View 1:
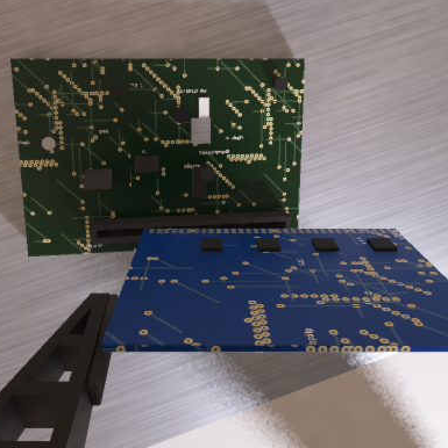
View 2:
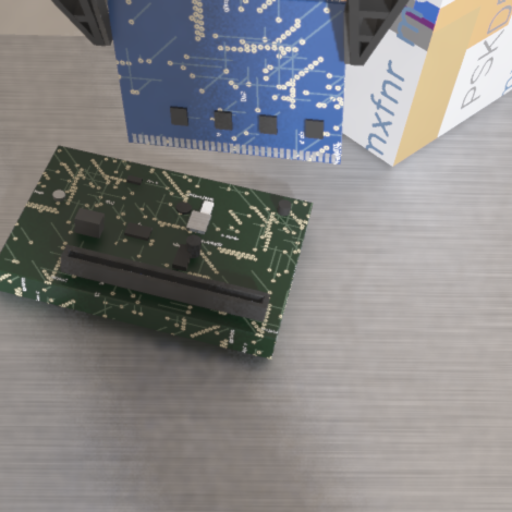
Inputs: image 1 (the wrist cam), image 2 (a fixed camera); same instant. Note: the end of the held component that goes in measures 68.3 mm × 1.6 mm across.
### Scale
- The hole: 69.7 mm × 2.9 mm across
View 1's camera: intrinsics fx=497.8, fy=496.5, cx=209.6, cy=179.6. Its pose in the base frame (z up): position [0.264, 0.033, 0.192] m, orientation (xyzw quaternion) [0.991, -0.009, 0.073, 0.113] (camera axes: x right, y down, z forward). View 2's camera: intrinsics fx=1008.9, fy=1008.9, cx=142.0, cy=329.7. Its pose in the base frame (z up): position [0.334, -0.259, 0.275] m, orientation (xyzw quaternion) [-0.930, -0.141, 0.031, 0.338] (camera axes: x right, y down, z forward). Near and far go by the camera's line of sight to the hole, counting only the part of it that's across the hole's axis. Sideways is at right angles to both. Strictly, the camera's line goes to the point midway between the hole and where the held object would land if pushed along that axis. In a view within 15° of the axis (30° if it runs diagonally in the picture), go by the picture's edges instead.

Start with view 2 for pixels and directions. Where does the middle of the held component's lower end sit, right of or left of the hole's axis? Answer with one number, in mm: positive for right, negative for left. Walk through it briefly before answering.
Leading end at (232, 151), hole at (164, 275)
Gap along the axis ≈ 47.8 mm
Pushed straight in, it lands at (217, 256)
Its miss has a component of 50.9 px right
Scale that way ≈ 2.87 px/mm
Offset = 50.9 / 2.87 = 17.7 mm
So: 17.7

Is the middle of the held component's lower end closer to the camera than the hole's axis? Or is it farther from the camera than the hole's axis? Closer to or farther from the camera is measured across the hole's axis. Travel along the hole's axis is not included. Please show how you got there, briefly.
View 2: leading end at (232, 151), hole at (164, 275)
View 1: leading end at (269, 230), hole at (193, 229)
Let g be the gap along the axis, d the offset away from view 2's camera, and s the offset to the right in view 2
s ≈ 17.8 mm
In view 2 it looks 40.7 mm out along the axis: 0.68 g + 0.73 d - 0.03 s = 40.7
In view 1 it looks 7.3 mm out along the axis: 0.34 g - 0.93 d + 0.13 s = 7.3
Solving: g = 47.7 mm, d = 12.1 mm
So: Farther

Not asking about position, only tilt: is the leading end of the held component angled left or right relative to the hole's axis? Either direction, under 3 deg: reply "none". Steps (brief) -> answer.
Leading end at (232, 151)
50 mm back along its center line: (224, 12)
If it were straight, that would be at (251, 12)
The difference has a component of 26.7 px left
At about 3.6 px/mm, that's 26.7 / 3.6 = 7.4 mm
Its back end leans asin(7.4 / 50) = 9° that way, so its leading end points right
So: Right

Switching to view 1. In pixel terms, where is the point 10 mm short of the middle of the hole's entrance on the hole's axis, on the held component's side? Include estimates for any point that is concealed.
(197, 238)

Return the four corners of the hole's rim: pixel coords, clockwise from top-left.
(97, 230), (285, 221), (285, 229), (97, 238)

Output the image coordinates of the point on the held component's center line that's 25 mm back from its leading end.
(282, 269)

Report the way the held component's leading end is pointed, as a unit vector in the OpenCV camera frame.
[0.00, -0.25, 0.97]

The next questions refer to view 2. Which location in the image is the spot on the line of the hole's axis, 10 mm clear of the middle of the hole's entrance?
(165, 255)

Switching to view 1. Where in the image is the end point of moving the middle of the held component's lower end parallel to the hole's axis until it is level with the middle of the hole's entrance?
(235, 189)
